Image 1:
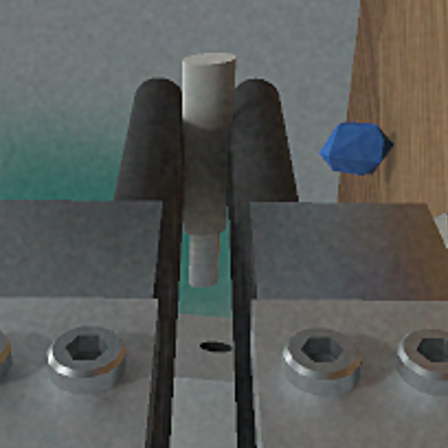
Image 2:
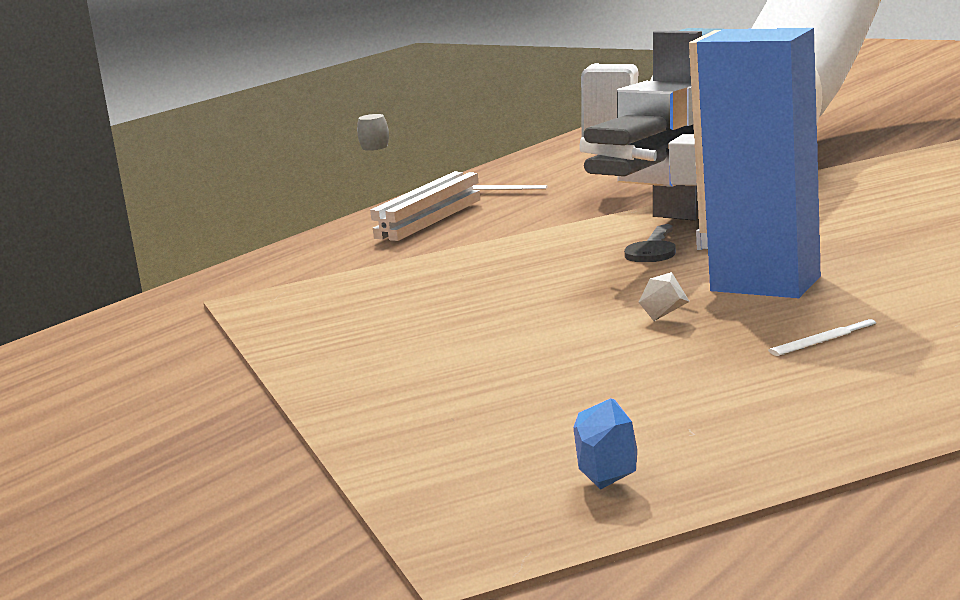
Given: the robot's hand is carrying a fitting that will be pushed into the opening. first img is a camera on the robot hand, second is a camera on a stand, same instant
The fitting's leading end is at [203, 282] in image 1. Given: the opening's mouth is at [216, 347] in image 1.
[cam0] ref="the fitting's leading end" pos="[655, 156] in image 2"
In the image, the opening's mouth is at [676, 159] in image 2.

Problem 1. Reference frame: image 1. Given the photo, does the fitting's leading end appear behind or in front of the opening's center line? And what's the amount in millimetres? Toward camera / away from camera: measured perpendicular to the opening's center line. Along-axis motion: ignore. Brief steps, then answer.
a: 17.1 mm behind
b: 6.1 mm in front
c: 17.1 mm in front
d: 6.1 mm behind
Image 1: tip at [203, 282], opening at [216, 347]
Image 2: tip at [655, 156], opening at [676, 159]
Let g be the gap along the axis, d the offset away from image 1's camera, and s the offset to the right in image 1
s ≈ -2.4 mm
In image 1 it looks 9.1 mm out along the axis: 0.79 g + 0.61 d + 0.01 s = 9.1
In image 2 it looks 8.8 mm out along the axis: 0.92 g + 0.38 d - 0.08 s = 8.8
Solving: g = 6.8 mm, d = 6.1 mm
So: d
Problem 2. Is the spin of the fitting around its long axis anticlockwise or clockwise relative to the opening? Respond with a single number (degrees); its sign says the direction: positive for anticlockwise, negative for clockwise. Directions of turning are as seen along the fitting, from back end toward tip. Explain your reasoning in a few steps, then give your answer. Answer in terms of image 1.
Across its tip, its midline runs from [189, 284] to [217, 281]
Matched to the opening, that would run from [189, 281] to [217, 284]
So it's rolled about 13° anticlockwise
So: 13
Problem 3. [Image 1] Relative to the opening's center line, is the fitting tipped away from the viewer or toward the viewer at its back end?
toward
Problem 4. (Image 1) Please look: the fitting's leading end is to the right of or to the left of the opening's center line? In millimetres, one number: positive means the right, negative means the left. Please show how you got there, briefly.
Tip at [203, 282], opening at [216, 347]
Gap along the axis ≈ 6.9 mm
Pushed straight in, it lands at [201, 321]
Its miss has a component of 15.6 px to the left
Scale that way ≈ 6.61 px/mm
Offset = 15.6 / 6.61 = 2.4 mm
So: -2.4
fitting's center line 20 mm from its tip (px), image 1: [205, 198]
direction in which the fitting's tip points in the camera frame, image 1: [-0.02, 0.77, 0.64]
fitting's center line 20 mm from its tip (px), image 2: [621, 150]
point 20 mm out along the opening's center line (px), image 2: [632, 158]
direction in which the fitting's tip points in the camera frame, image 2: [0.61, 0.19, -0.77]
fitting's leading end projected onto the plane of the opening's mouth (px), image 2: [670, 156]
